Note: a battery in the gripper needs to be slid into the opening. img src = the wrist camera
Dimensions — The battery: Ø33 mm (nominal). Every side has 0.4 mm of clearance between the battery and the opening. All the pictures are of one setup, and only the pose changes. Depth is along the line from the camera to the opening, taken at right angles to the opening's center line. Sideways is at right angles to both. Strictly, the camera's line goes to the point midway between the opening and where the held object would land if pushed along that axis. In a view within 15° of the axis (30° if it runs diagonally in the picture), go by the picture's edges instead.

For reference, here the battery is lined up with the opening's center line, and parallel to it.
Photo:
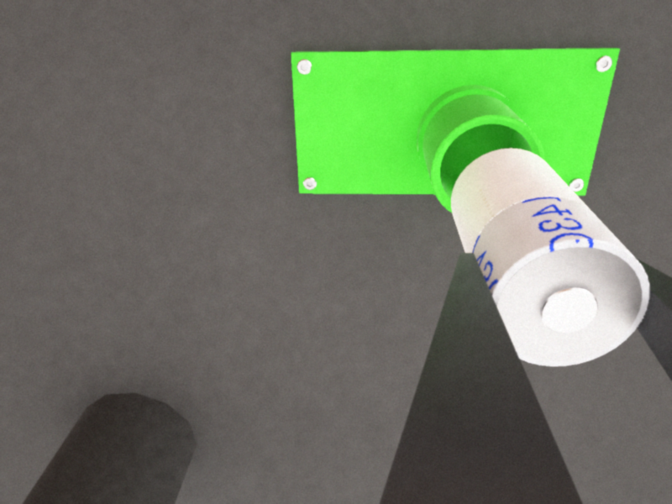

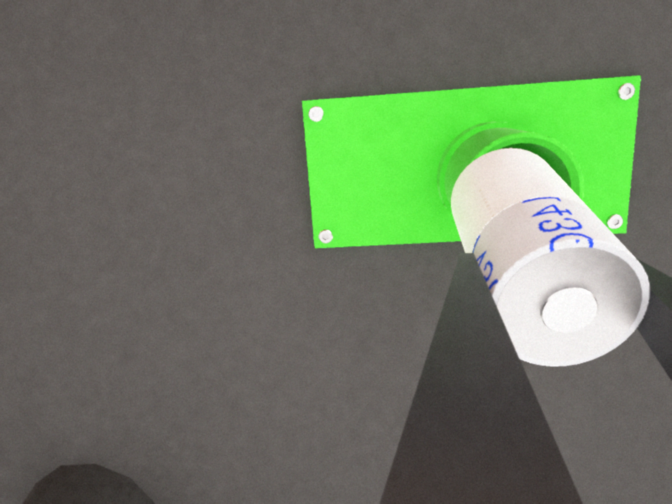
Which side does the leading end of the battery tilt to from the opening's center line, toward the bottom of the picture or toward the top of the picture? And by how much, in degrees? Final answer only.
up, 12.4°
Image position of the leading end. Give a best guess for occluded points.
(503, 198)
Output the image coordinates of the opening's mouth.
(521, 194)
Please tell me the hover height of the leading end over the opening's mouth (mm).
7 mm

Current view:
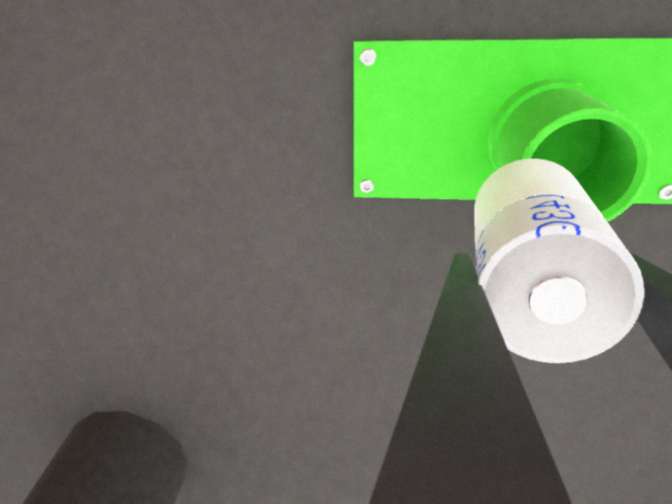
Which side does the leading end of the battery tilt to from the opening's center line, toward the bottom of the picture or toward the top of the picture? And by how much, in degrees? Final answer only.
down, 3.9°
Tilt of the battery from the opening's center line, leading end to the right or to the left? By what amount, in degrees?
right, 7.8°
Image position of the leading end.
(527, 209)
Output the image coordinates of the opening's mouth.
(582, 173)
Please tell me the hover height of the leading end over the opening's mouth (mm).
6 mm
